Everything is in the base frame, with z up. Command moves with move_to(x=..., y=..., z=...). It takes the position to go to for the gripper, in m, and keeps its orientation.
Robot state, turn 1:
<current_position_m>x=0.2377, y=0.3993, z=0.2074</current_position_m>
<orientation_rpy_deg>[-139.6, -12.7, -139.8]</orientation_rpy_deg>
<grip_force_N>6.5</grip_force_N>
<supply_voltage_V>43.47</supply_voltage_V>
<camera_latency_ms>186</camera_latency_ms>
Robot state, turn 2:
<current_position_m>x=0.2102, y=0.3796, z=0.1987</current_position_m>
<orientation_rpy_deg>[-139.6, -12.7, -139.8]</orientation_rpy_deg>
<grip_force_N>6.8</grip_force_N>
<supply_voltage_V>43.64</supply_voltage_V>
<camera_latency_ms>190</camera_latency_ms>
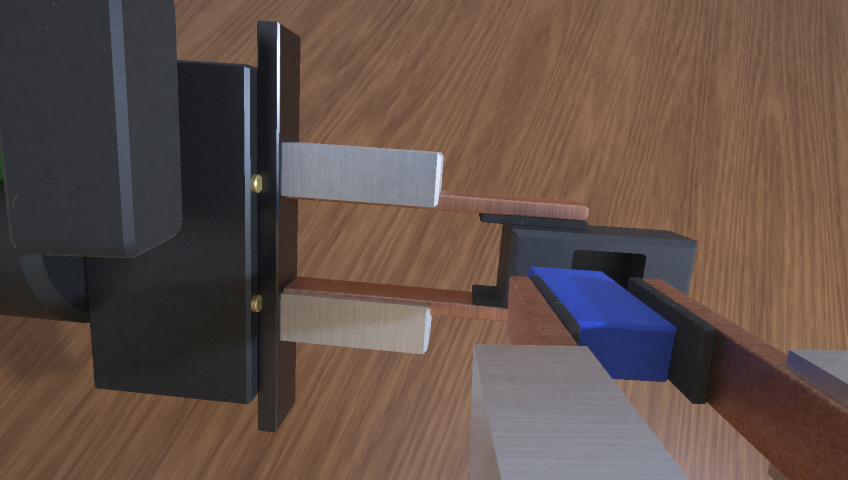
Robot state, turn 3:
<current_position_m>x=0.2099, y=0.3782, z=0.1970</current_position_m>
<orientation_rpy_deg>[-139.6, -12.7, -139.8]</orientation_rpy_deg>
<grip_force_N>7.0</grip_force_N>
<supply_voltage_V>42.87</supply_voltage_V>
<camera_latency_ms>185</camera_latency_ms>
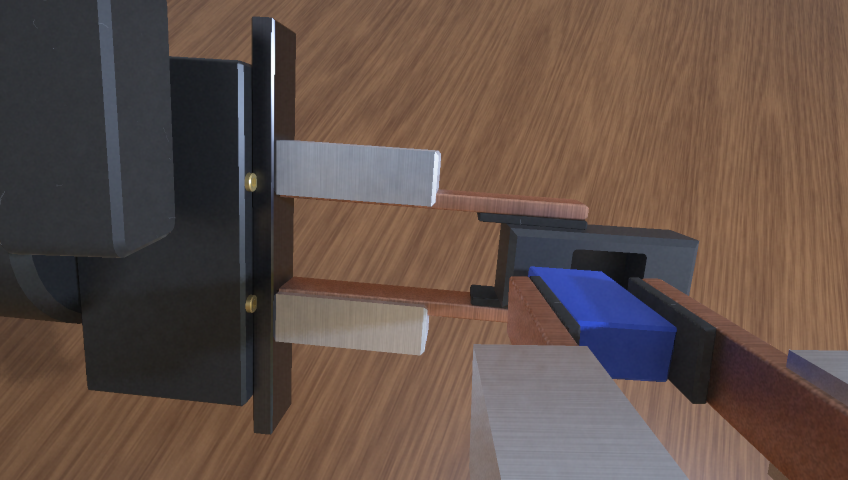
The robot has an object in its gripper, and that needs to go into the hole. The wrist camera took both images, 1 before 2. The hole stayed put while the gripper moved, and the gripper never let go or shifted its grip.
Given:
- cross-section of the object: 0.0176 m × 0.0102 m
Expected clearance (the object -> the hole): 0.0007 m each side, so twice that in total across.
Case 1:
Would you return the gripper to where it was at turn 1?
move_to(x=0.2377, y=0.3993, z=0.2074)
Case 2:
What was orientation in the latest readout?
[-139.6, -12.7, -139.8]
